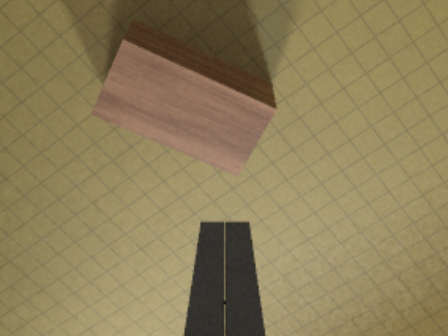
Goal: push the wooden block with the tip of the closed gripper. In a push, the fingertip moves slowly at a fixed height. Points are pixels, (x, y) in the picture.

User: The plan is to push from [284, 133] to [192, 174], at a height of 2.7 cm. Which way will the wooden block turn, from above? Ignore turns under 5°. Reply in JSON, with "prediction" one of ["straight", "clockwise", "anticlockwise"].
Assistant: {"prediction": "clockwise"}

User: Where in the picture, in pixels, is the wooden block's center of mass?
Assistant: [185, 98]
